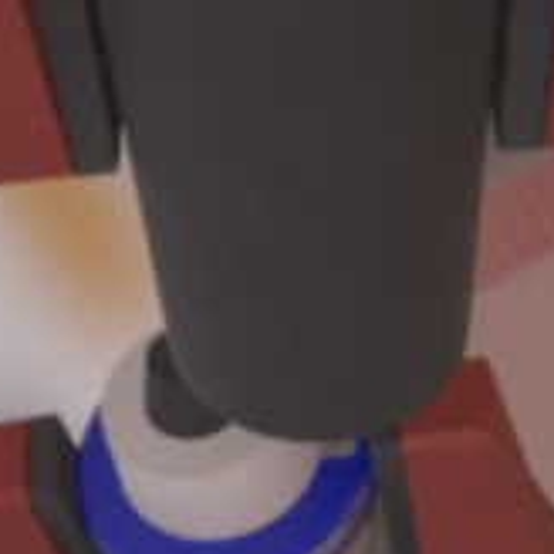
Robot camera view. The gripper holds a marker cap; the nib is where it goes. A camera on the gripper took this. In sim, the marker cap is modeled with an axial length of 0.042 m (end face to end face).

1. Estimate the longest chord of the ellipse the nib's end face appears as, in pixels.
68 px
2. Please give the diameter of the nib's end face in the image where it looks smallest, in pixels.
53 px
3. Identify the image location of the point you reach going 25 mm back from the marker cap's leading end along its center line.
[300, 28]
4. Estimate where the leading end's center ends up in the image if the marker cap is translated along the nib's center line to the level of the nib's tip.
[321, 330]
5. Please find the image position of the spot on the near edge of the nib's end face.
[186, 379]
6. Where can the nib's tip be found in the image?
[178, 353]
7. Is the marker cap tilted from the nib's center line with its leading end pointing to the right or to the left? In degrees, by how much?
Left, 6.6°
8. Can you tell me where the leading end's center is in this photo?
[318, 319]
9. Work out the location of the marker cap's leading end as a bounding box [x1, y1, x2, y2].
[169, 207, 469, 445]
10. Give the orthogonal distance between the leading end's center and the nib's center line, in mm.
9 mm
